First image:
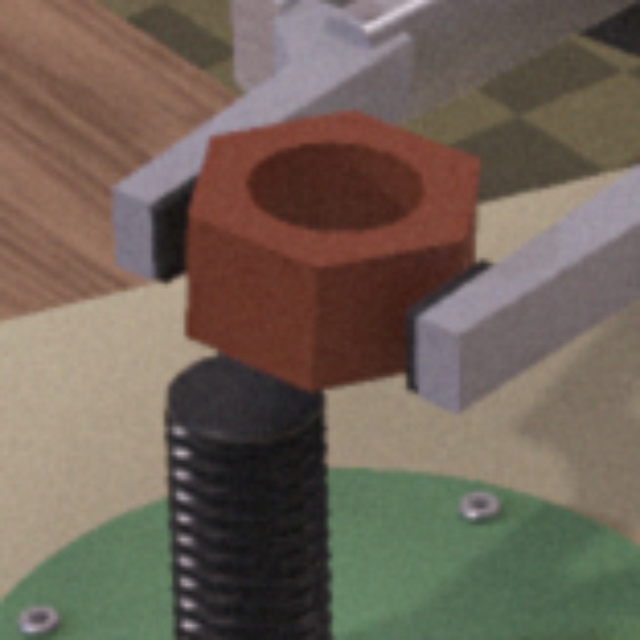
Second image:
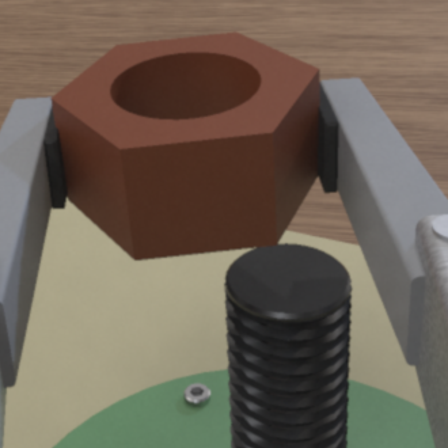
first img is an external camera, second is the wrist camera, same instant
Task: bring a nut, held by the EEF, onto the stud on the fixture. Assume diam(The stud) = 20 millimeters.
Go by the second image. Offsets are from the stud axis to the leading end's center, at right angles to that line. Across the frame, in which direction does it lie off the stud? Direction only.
left
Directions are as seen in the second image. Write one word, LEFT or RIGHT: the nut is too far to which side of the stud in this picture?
LEFT
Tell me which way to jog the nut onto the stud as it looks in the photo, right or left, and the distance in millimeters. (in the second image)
Right, 13.4 millimeters
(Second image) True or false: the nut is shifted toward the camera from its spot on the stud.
True
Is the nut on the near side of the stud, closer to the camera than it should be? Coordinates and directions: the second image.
Yes
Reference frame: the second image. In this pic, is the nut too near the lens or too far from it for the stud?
Too near
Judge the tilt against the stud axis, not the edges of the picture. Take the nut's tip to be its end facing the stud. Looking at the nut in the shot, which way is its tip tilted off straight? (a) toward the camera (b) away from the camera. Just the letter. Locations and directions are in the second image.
b
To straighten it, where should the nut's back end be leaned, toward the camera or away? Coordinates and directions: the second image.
It should be leaned away from the camera.
